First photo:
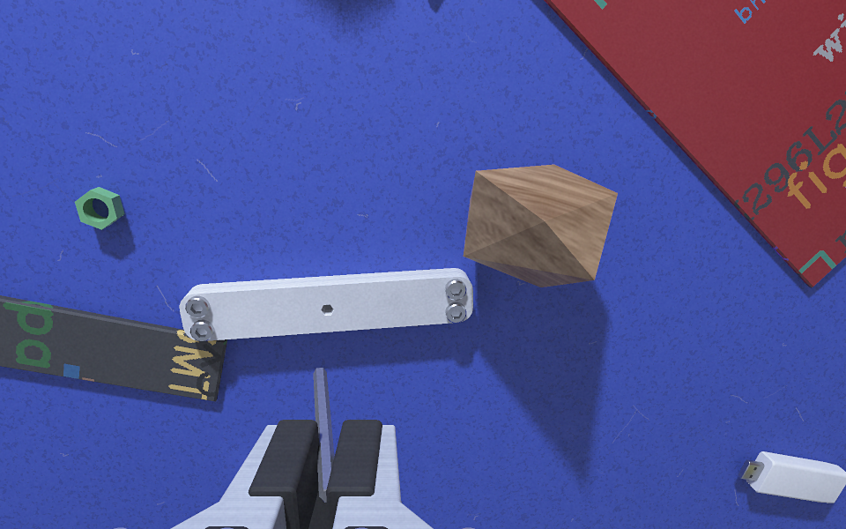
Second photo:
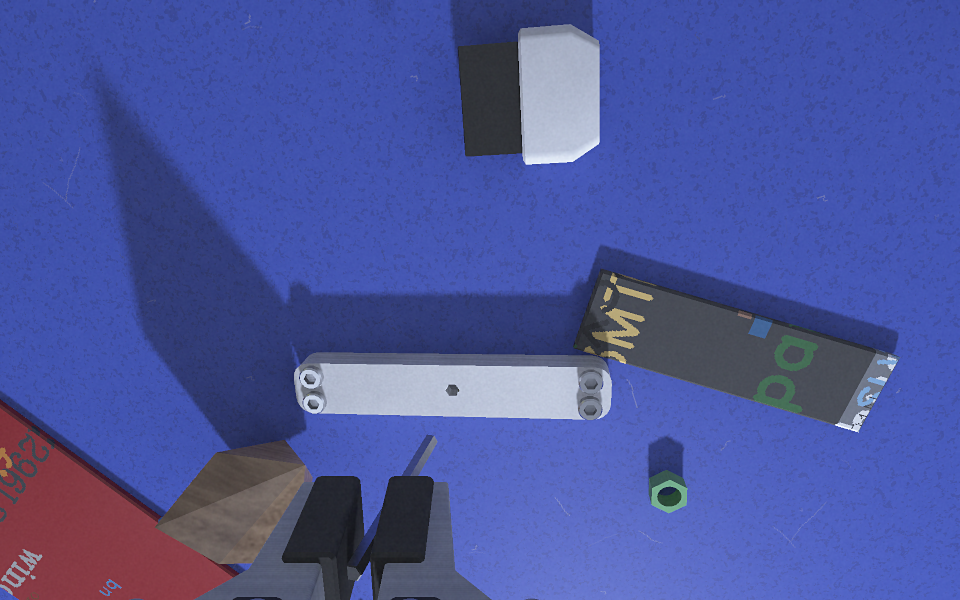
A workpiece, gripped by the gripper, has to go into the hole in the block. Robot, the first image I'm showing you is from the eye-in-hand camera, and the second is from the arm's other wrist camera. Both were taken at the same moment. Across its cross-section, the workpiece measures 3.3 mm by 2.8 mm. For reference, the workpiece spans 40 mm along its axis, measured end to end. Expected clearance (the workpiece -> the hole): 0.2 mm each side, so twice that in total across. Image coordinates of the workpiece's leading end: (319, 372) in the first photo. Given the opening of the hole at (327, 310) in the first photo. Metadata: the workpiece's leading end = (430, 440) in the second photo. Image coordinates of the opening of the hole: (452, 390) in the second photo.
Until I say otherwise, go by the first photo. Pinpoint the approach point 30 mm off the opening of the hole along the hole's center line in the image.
(318, 360)
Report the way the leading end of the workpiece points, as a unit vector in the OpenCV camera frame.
[-0.22, -0.34, 0.91]
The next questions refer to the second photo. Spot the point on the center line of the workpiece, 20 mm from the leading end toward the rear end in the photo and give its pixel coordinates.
(398, 494)
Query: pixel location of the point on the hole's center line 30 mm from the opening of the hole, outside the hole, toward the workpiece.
(432, 451)
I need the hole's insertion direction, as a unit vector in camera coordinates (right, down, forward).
[0.10, -0.30, 0.95]
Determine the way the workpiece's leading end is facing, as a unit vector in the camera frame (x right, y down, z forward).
[0.22, -0.28, 0.93]
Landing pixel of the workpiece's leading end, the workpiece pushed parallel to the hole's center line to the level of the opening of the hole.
(451, 380)
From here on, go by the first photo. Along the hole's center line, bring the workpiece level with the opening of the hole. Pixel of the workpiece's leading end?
(328, 319)
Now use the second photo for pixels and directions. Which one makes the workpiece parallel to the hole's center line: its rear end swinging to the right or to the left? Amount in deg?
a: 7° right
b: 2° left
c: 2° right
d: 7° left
a
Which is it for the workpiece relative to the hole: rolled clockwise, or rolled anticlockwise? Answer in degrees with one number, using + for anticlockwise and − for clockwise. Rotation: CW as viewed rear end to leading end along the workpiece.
-2
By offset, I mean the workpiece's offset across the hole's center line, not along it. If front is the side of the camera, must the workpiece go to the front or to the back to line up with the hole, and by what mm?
To the back, 3 mm.
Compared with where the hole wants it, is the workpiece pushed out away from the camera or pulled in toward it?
Pulled in
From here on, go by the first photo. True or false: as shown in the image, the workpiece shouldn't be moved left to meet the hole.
False
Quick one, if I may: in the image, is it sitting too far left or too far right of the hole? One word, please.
right
